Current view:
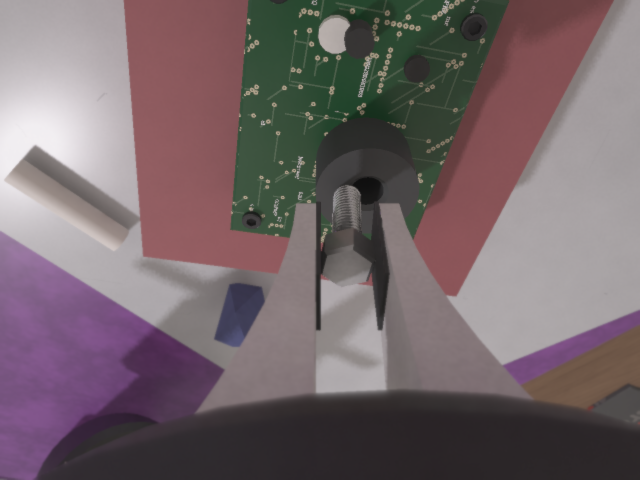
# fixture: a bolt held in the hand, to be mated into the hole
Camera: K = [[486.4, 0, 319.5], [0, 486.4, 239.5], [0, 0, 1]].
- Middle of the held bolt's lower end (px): (346, 195)
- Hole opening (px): (367, 194)
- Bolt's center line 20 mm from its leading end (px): (346, 256)
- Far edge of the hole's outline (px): (368, 207)
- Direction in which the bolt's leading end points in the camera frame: [0.04, -0.63, 0.77]
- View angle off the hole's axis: 35.6°
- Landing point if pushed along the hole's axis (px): (346, 195)
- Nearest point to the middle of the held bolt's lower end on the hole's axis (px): (367, 194)
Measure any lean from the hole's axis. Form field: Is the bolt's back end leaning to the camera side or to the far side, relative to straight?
The back end leans 1.7° to the camera side.
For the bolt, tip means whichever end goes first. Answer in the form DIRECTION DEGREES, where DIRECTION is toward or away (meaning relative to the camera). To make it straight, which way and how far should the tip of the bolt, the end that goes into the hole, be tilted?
toward 1.7
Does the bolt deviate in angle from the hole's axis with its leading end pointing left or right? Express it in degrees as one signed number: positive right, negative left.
2.3
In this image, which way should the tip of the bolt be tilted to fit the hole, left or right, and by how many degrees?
Left, 2.3 degrees
